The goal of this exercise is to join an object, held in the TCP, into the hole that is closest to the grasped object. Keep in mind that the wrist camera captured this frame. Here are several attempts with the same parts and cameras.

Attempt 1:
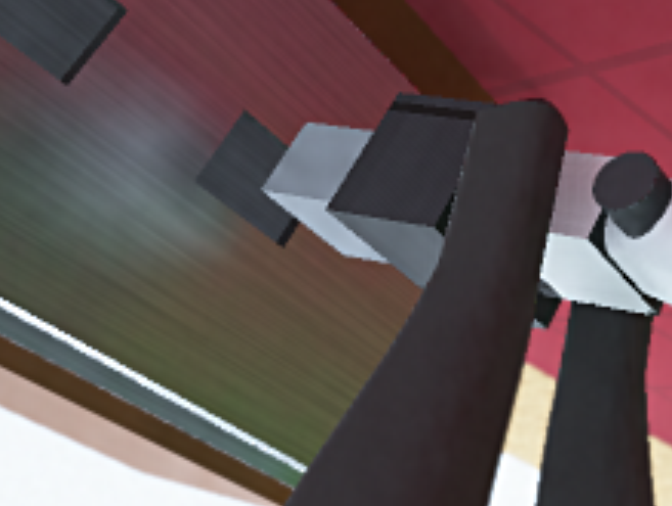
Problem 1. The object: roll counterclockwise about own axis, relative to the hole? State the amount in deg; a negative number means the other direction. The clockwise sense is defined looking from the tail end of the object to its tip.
0
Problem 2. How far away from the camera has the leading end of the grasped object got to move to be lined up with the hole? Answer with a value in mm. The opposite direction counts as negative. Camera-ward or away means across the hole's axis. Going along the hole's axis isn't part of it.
0.0
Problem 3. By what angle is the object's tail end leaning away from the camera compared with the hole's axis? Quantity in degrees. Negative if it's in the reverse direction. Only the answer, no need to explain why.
0
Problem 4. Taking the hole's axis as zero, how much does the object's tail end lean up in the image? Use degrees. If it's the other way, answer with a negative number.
0
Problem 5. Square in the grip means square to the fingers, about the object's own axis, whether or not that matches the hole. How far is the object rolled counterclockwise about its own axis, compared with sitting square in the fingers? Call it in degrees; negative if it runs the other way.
0
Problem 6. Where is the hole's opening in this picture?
[264, 180]
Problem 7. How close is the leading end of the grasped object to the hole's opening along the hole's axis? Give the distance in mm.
8.6 mm

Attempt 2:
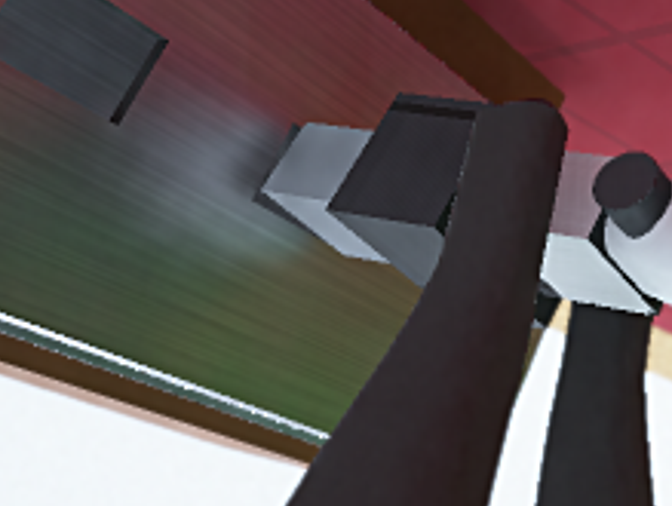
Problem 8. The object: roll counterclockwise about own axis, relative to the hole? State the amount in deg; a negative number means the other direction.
-7
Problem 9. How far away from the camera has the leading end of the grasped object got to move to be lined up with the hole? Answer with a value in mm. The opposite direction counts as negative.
1.8
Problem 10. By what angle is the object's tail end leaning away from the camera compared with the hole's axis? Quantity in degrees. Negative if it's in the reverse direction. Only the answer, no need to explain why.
0
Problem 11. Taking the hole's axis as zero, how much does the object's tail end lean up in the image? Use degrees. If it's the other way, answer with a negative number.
0
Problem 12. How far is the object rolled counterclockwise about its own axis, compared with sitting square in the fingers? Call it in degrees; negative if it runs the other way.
0
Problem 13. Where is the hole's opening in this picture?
[319, 189]
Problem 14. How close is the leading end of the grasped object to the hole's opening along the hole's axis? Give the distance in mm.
2.1 mm

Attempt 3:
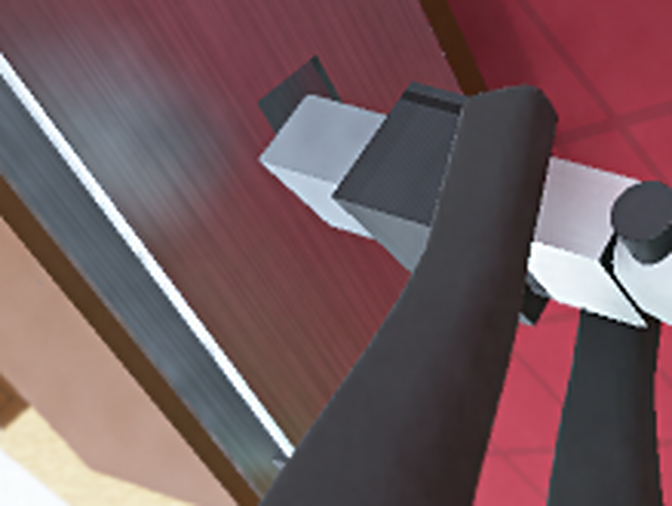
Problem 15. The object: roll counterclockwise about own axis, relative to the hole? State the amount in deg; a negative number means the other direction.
16
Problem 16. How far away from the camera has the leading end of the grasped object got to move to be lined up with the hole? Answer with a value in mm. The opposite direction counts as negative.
9.1
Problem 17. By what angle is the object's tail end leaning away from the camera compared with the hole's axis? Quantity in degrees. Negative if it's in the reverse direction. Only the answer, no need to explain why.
6
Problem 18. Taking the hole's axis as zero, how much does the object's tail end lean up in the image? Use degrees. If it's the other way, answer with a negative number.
-5
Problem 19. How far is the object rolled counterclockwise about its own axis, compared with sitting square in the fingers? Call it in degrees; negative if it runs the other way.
0
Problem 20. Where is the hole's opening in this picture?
[315, 126]
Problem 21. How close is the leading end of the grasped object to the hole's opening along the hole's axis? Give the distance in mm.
11.5 mm

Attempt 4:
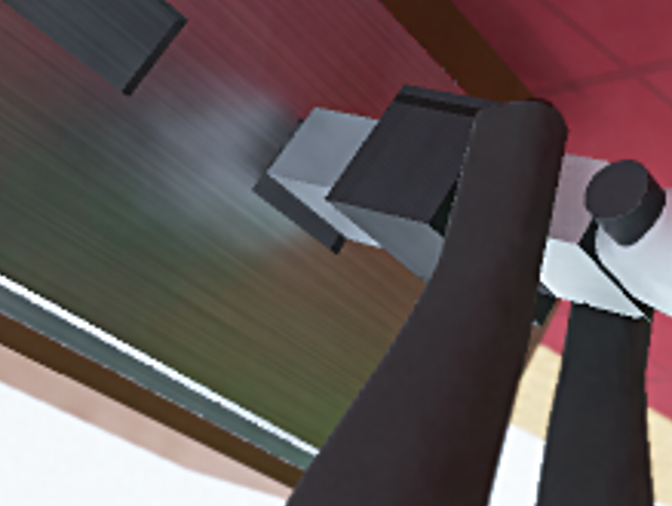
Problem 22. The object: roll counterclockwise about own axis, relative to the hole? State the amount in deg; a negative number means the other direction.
-1
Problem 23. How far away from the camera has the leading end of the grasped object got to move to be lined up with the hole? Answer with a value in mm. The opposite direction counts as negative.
1.1
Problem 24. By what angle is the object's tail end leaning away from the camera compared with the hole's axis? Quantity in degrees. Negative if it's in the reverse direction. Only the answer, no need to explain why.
-1
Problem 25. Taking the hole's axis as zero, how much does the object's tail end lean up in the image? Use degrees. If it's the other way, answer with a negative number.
-3
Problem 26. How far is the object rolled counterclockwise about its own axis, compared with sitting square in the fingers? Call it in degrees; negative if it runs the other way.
0
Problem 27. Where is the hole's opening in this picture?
[319, 188]
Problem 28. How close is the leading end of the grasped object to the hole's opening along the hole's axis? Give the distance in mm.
1.9 mm
